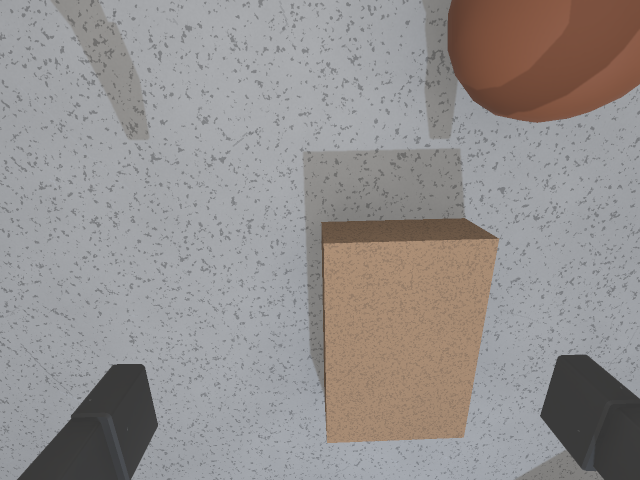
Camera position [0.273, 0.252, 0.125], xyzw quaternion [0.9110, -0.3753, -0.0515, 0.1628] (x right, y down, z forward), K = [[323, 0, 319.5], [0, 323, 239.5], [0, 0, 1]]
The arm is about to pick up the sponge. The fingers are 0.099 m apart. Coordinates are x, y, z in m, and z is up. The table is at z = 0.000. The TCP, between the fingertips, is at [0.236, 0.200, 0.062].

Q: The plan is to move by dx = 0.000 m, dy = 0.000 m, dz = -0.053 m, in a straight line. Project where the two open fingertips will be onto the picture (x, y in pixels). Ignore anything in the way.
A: [213, 290] and [457, 287]

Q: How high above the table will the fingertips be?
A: 0.008 m

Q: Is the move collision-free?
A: No
